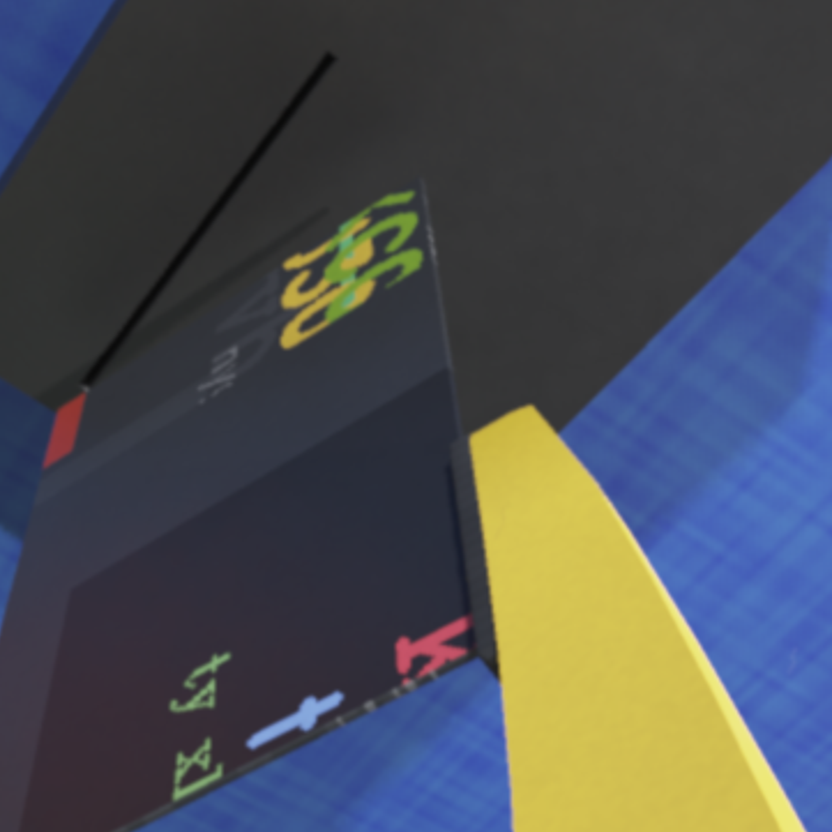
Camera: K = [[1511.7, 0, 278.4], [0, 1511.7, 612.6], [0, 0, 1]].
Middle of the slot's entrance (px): [199, 233]
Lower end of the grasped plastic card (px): [232, 300]
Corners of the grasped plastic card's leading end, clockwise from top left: [67, 403], [409, 181], [413, 187], [71, 408]
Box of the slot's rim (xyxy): [84, 60, 330, 384]
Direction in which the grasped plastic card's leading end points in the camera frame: [0.02, -0.61, 0.79]
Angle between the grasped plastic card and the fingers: 0°
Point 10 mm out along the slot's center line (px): [192, 266]
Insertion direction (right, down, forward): [0.04, -0.59, 0.81]
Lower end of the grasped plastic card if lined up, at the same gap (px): [191, 269]
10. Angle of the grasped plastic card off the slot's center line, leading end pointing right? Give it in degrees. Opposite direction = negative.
-1
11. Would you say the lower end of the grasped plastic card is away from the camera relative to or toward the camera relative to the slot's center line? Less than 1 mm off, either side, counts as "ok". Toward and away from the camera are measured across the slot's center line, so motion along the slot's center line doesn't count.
Away
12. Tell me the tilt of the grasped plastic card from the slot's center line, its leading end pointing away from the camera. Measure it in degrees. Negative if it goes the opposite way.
-1
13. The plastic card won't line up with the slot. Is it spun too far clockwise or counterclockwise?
It's spun 18° too far clockwise.
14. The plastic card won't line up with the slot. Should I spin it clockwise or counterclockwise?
Spin it 18° counterclockwise.
